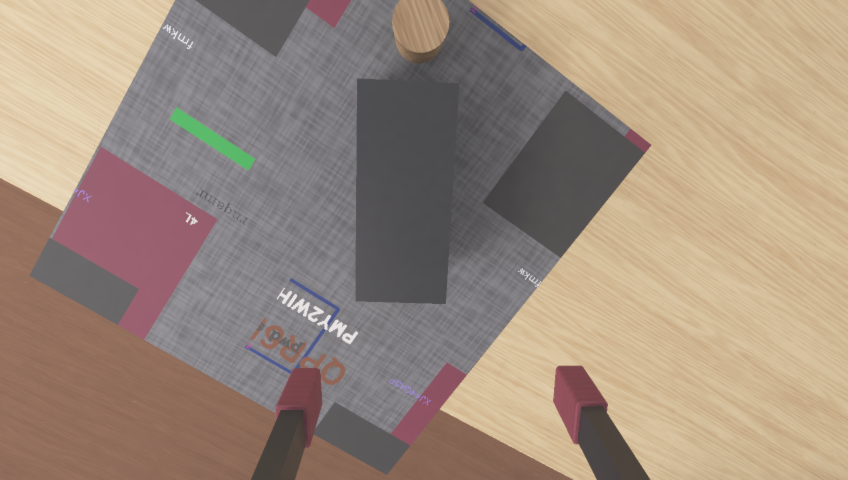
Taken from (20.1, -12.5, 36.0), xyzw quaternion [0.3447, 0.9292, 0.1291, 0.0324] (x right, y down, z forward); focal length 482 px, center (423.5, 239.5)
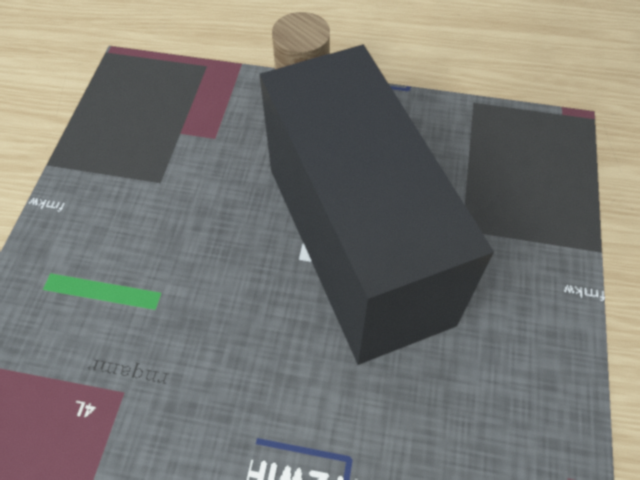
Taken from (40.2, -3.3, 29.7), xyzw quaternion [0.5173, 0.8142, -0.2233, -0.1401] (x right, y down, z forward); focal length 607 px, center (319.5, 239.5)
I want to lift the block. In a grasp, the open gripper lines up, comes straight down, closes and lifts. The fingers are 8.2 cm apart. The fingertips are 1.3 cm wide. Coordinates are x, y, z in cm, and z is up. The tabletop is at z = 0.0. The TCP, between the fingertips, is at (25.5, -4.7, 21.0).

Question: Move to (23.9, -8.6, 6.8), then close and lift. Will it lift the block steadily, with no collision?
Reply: Yes
